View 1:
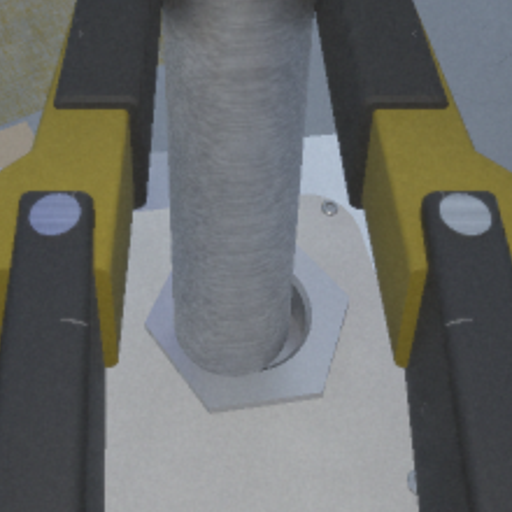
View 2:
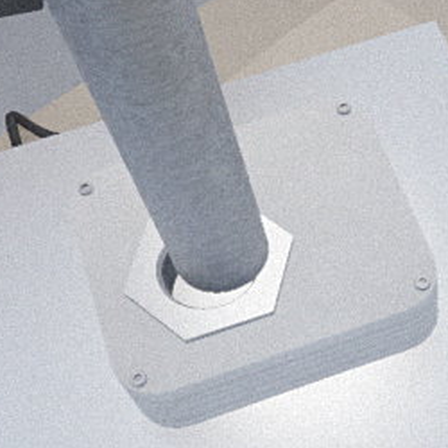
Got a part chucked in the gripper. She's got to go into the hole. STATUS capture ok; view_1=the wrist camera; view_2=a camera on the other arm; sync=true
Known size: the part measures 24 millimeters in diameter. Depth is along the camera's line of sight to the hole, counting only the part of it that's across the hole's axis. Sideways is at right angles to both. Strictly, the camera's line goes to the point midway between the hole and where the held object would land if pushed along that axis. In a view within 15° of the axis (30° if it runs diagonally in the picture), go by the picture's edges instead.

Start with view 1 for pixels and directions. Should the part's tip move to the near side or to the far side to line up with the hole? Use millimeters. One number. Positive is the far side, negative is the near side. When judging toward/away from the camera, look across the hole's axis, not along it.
2.6
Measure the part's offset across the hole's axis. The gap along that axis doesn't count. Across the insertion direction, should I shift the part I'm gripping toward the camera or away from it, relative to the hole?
I should shift it away from the camera.
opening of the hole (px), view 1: [248, 309]
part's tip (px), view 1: [231, 319]
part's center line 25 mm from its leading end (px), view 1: [233, 239]
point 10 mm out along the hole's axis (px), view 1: [249, 279]
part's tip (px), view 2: [222, 252]
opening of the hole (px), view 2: [208, 263]
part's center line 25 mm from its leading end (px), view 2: [196, 188]
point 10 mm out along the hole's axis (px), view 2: [198, 240]
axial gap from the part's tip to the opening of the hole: 0.1 mm
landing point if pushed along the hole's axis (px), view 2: [222, 253]
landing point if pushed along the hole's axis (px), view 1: [231, 319]
